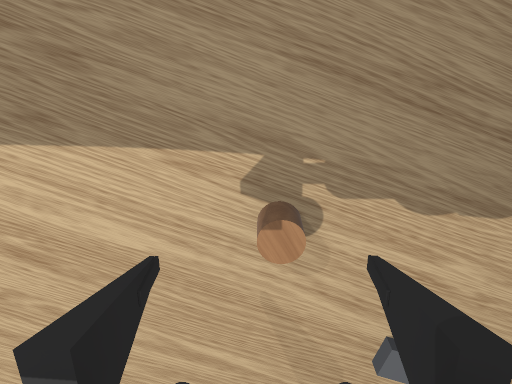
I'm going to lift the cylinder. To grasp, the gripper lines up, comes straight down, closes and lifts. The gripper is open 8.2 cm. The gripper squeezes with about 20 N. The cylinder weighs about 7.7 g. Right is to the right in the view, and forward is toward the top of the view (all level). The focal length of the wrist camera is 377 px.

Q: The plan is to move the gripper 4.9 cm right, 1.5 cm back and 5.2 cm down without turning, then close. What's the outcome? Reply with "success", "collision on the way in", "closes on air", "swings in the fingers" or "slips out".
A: collision on the way in

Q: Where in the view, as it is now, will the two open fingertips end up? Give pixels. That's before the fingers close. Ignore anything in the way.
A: (277, 237) and (431, 236)

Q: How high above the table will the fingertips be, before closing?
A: 1.6 cm
